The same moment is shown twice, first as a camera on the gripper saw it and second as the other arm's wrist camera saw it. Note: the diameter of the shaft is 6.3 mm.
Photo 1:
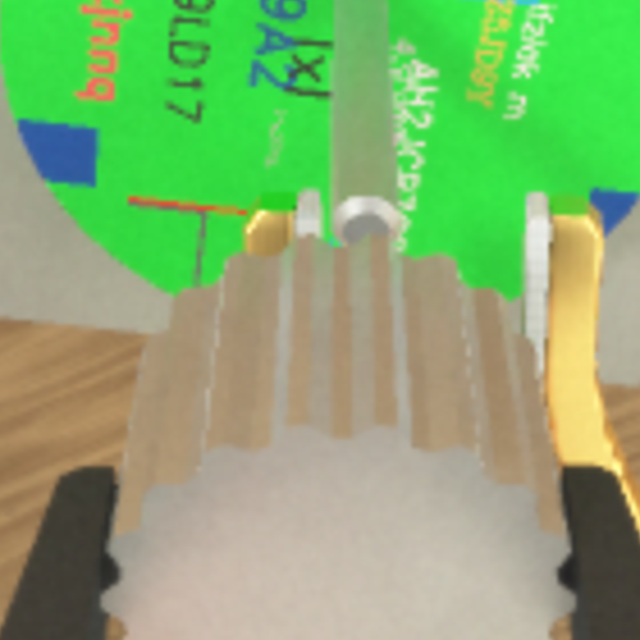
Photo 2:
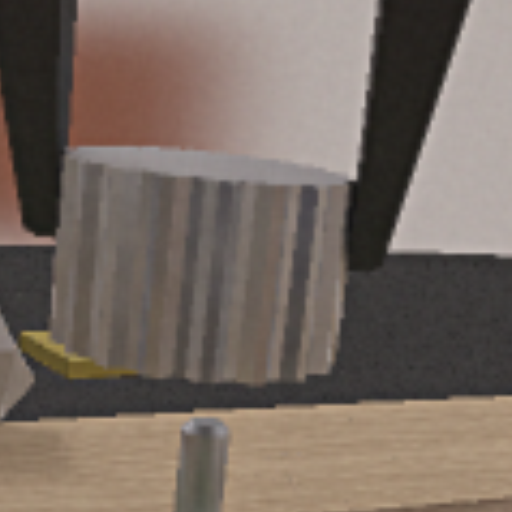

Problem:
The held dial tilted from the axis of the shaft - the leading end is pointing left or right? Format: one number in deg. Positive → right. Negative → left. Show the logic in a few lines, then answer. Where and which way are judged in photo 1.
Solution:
Leading end at (339, 396)
20 mm back along its center line: (339, 584)
If it were straight, that would be at (339, 584)
The difference has a component of 0.0 px right
At about 13.75 px/mm, that's 0.0 / 13.75 = 0.0 mm
Its rear end leans asin(0.0 / 20) = 0° that way
So: 0
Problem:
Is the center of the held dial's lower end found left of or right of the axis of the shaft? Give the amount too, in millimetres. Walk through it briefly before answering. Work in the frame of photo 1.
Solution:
Leading end at (339, 396), shaft at (366, 231)
Gap along the axis ≈ 11.8 mm
Pushed straight on, it lands at (339, 308)
Its miss has a component of 28.3 px left
Scale that way ≈ 11.08 px/mm
Offset = 28.3 / 11.08 = 2.6 mm
So: 2.6 mm left
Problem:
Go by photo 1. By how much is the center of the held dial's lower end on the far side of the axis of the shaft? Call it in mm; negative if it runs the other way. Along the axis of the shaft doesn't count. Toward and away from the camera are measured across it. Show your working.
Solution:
Photo 1: leading end at (339, 396), shaft at (366, 231)
Photo 2: leading end at (192, 344), shaft at (207, 421)
Let g be the gap along the axis, d the offset away from photo 1's camera, and s the offset to the right in photo 1
s ≈ -2.6 mm
In photo 1 it looks 13.9 mm out along the axis: 0.58 g + 0.81 d + 0.01 s = 13.9
In photo 2 it looks 8.9 mm out along the axis: 0.96 g - 0.29 d - 0.01 s = 8.9
Solving: g = 11.9 mm, d = 8.7 mm
So: 8.7
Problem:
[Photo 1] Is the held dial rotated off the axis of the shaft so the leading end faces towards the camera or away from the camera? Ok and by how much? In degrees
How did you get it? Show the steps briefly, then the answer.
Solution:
Leading end at (339, 396)
20 mm back along its center line: (339, 584)
If it were straight, that would be at (339, 584)
The difference has a component of 0.0 px away from the camera
At about 9.58 px/mm, that's 0.0 / 9.58 = 0.0 mm
Its rear end leans asin(0.0 / 20) = 0° that way
So: 0°
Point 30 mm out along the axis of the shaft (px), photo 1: (373, 478)
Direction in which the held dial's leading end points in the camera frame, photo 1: [-0.02, -0.50, 0.87]
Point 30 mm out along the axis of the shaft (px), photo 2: (231, 187)
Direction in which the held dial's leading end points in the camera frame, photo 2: [-0.09, 0.94, 0.34]
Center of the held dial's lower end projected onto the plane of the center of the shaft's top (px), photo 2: (182, 439)
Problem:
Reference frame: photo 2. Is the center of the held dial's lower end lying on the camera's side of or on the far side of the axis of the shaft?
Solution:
Camera's side
